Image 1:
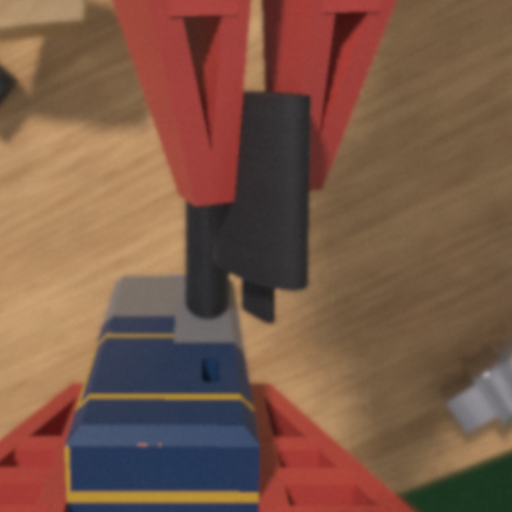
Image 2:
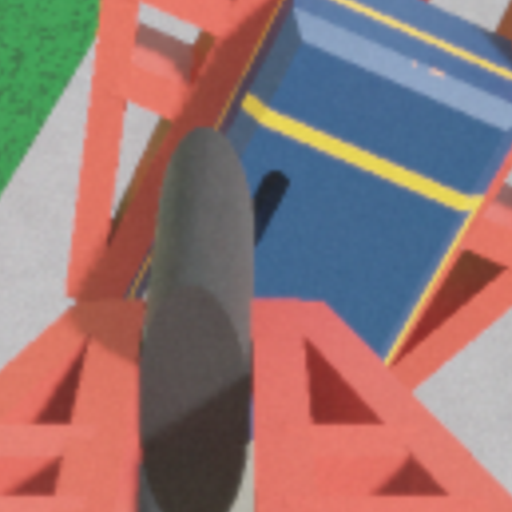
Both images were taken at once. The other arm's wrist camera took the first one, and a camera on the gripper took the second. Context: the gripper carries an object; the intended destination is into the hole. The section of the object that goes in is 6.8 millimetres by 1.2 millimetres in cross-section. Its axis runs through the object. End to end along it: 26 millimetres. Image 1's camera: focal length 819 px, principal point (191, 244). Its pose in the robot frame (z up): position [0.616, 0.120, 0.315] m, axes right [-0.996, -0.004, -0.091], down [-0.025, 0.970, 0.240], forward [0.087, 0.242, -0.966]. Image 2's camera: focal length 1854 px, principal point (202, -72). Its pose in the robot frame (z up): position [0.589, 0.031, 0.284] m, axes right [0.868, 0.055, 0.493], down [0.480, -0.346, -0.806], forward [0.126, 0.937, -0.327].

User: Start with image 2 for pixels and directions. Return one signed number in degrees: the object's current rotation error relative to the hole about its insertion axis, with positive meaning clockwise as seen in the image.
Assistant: -25.3
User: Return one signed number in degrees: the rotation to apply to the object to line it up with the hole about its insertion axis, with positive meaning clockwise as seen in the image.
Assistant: 25.3
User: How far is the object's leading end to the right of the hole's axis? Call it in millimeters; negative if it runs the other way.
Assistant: -4.0
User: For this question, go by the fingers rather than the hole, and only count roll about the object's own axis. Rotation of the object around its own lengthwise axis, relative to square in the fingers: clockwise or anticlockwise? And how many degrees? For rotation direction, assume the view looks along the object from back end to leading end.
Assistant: anticlockwise, 0.1°
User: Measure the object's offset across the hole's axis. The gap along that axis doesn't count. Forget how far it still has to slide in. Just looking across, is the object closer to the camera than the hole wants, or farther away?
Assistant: closer
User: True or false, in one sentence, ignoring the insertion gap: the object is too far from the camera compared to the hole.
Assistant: False, it is not too far from the camera.
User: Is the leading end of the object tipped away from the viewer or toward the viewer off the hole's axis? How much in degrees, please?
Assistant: toward, 1.7°
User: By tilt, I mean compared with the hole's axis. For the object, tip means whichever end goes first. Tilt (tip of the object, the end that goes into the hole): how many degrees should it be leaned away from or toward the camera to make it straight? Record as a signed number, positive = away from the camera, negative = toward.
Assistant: 1.7°
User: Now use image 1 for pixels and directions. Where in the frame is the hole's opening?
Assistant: (210, 369)
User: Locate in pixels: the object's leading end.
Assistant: (257, 315)
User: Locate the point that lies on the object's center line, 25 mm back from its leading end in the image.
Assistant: (257, 99)
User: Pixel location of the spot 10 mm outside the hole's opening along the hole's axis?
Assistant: (211, 292)
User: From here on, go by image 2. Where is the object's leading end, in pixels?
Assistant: (208, 202)
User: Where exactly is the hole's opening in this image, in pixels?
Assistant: (260, 211)
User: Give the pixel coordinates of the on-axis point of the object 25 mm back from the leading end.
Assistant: (193, 408)
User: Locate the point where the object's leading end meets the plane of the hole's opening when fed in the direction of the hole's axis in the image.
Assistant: (213, 153)
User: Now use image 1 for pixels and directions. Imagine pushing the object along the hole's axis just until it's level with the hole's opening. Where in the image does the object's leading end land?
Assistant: (256, 380)
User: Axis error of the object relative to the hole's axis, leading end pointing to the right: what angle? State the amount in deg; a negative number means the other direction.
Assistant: 1.3
